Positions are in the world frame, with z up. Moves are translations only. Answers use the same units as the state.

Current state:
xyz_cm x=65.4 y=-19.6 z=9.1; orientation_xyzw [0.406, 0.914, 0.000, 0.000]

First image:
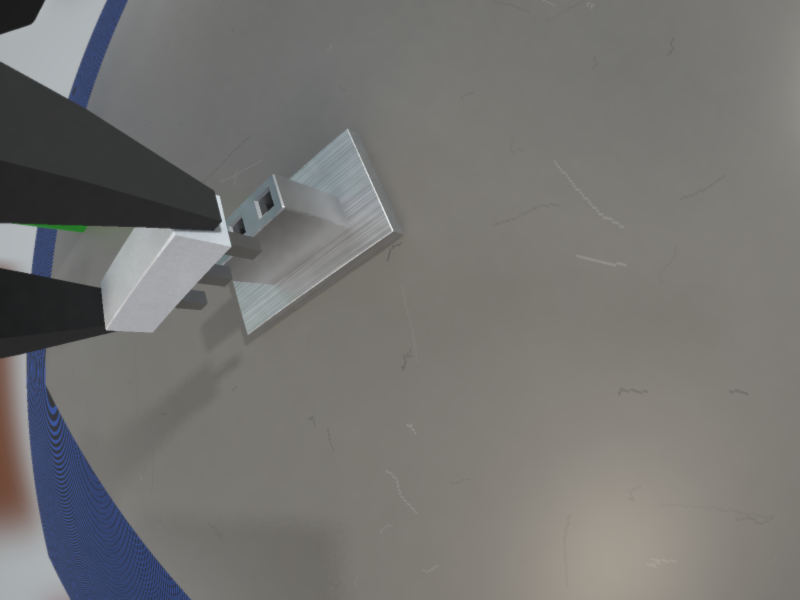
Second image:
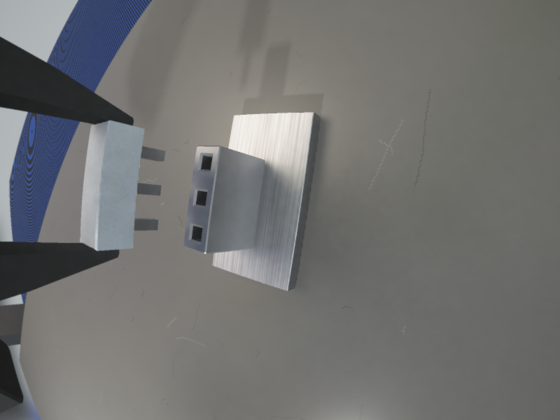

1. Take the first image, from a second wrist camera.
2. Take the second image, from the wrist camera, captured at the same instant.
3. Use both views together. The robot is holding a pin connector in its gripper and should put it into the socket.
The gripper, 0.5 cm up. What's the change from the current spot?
x=0.0 y=0.0 z=0.5

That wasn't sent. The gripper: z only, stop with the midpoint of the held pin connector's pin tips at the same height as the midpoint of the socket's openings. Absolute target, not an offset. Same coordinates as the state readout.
x=65.4 y=-19.6 z=8.4
